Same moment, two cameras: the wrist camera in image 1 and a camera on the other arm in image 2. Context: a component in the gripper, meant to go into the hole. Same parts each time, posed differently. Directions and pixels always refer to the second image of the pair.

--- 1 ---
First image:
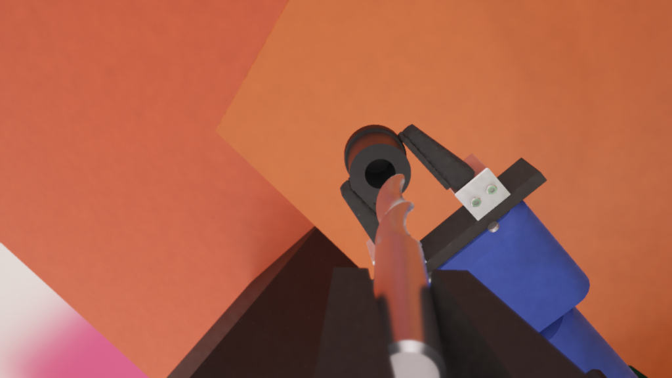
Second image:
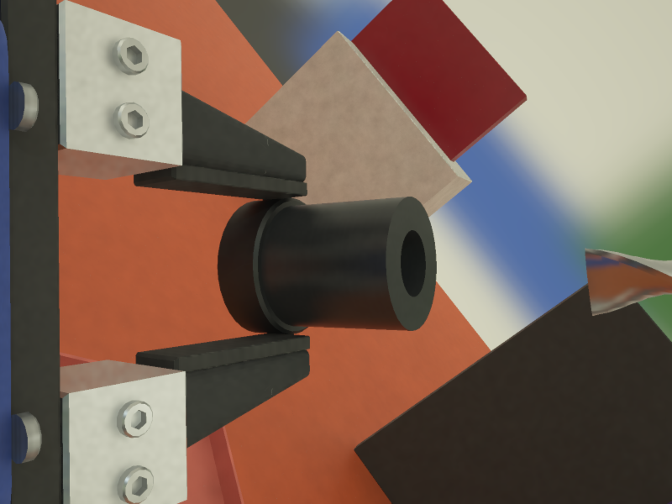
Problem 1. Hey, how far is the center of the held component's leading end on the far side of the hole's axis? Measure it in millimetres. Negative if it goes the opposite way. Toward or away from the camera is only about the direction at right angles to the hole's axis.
0.9
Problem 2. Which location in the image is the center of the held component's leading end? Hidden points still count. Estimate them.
[588, 282]
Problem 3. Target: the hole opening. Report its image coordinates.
[413, 263]
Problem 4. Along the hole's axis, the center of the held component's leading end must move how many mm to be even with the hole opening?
26.7 mm

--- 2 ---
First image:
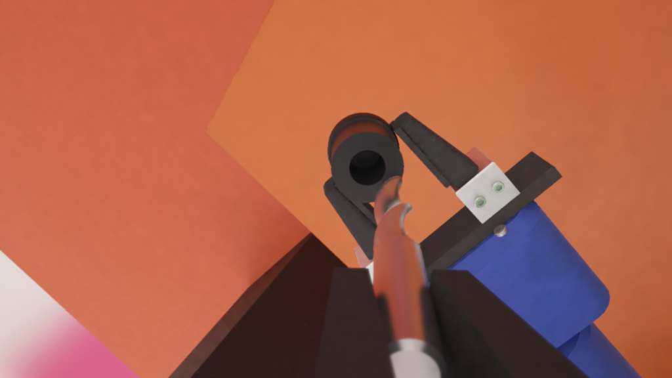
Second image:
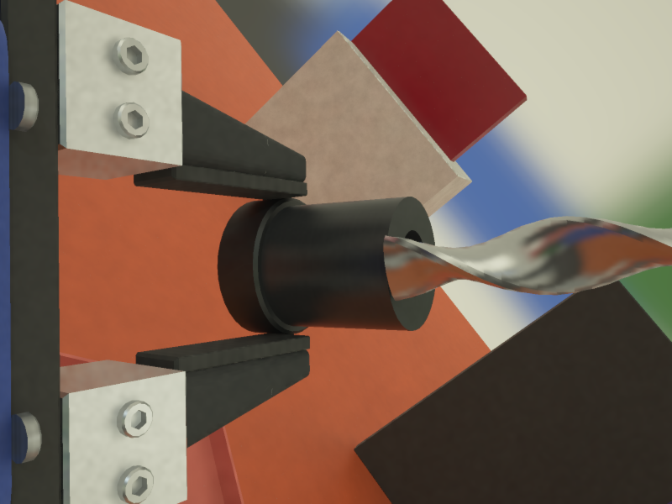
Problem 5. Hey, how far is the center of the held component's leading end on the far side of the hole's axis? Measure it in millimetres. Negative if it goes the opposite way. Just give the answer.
-10.0
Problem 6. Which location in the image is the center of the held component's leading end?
[391, 268]
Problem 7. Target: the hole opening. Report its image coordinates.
[413, 263]
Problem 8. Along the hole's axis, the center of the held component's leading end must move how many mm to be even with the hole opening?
0.4 mm

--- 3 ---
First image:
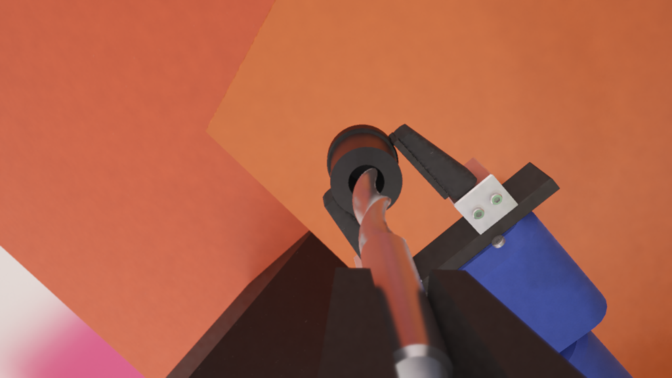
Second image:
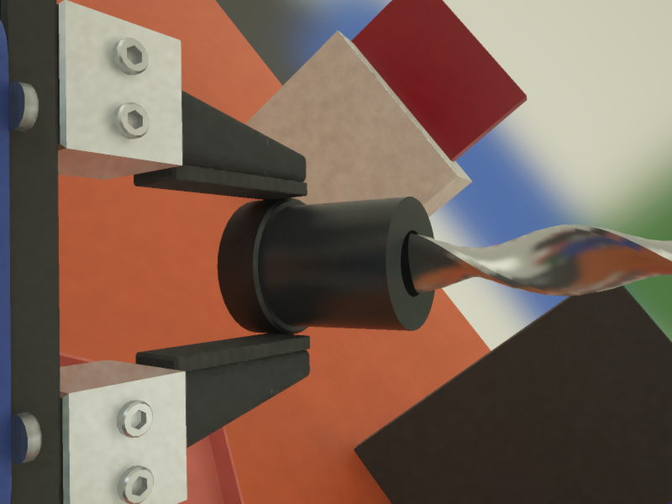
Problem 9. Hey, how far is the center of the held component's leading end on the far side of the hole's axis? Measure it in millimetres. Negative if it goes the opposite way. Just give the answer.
0.0
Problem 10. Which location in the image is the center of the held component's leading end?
[415, 263]
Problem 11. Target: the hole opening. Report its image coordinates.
[413, 263]
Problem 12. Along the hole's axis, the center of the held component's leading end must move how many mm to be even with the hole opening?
0.3 mm

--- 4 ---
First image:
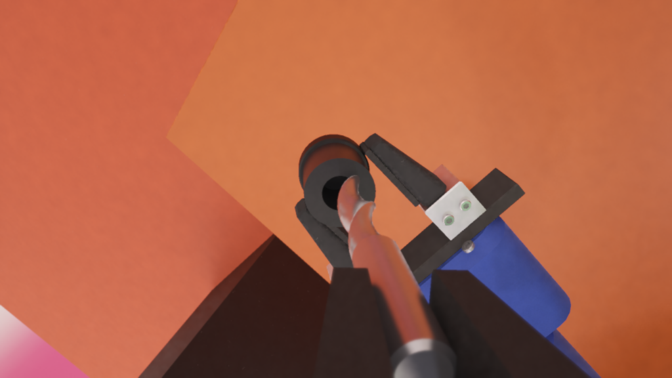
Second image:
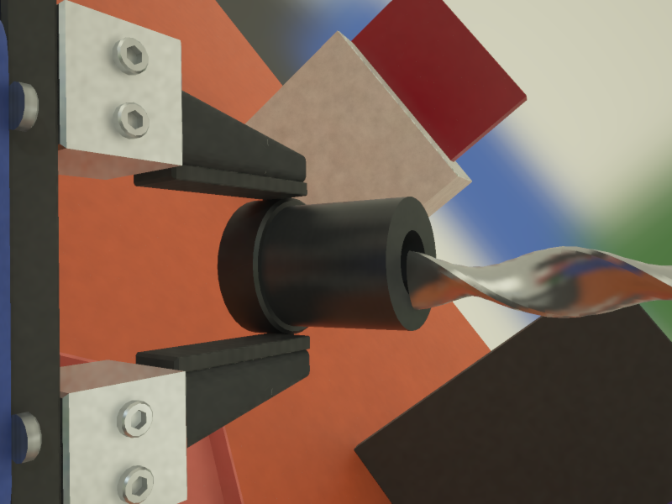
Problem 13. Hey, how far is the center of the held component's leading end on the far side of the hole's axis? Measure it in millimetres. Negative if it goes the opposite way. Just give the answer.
-1.0
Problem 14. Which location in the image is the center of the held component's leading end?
[413, 280]
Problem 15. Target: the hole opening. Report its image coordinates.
[413, 263]
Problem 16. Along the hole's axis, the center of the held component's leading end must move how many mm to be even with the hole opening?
0.2 mm

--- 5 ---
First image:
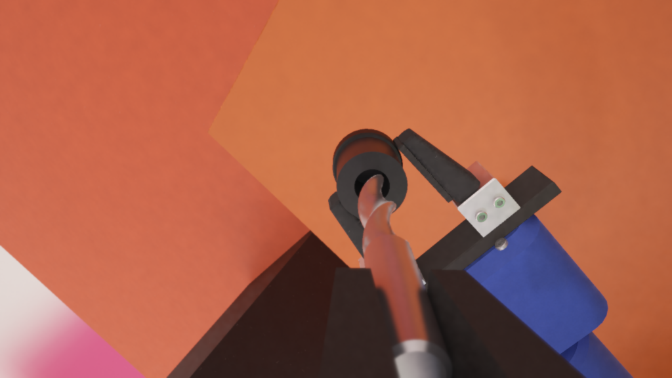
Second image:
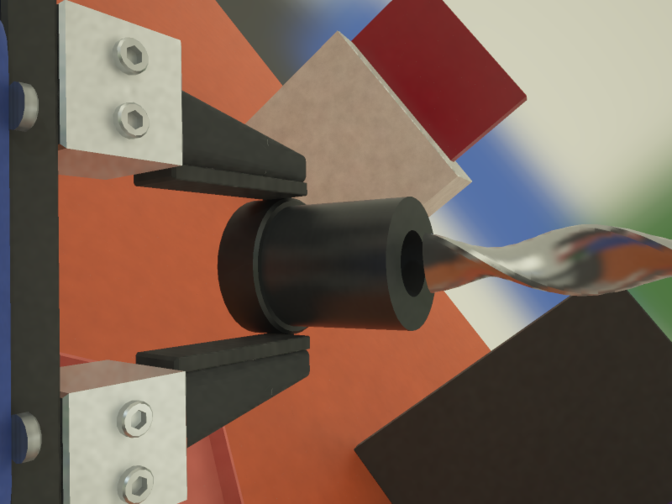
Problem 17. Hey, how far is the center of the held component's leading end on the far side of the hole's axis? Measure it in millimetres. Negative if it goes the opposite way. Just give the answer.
0.0
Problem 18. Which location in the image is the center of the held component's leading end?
[428, 263]
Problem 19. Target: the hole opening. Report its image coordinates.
[413, 263]
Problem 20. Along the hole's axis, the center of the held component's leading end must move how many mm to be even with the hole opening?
2.6 mm

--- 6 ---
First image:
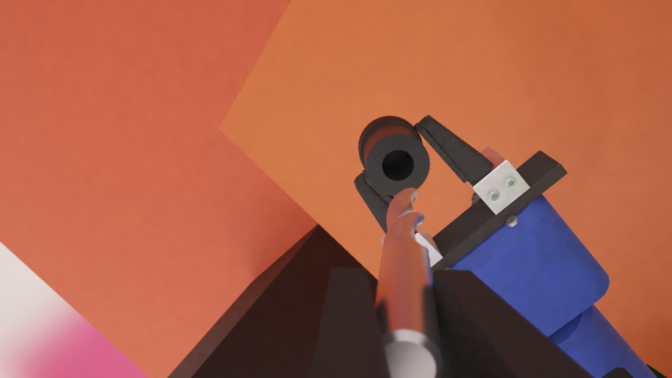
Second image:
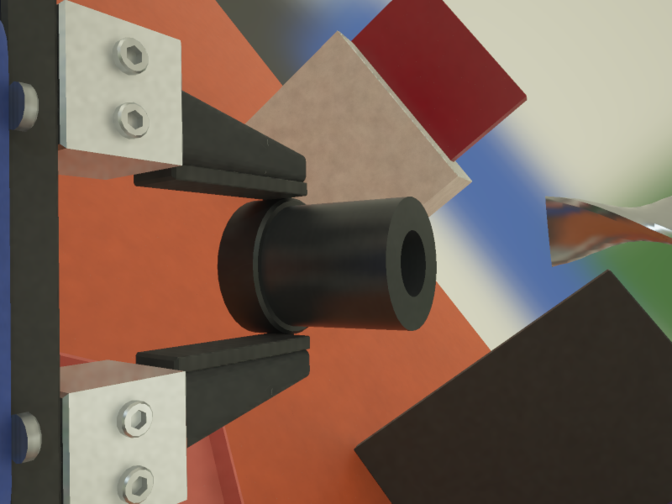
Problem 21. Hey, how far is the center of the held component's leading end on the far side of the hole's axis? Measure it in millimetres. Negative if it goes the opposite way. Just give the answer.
-4.2
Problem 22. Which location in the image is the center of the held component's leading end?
[548, 232]
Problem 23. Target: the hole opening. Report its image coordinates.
[413, 263]
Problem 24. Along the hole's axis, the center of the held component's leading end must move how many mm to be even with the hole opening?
22.2 mm
